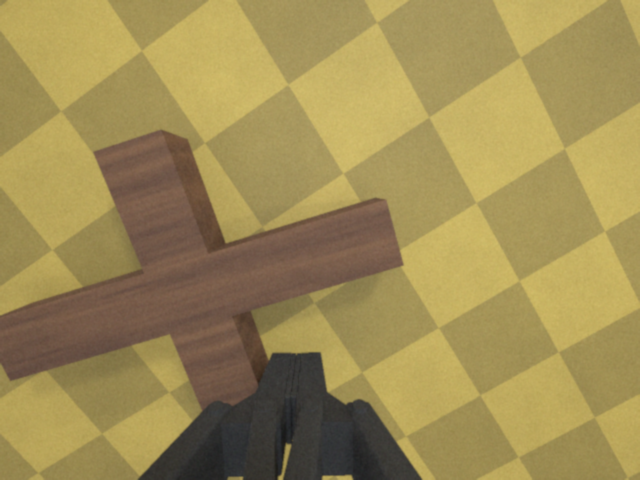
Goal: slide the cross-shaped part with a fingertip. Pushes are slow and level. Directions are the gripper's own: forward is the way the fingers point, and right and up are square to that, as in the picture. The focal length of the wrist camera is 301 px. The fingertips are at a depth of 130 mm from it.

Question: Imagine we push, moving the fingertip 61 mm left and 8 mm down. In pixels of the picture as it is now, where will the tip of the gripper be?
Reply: [155, 389]

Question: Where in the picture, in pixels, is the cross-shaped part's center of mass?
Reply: [199, 285]

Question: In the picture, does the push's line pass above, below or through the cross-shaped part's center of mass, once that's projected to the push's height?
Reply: Below it

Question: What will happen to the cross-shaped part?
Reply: It slides, and turns clockwise by about 40° (seen from above).
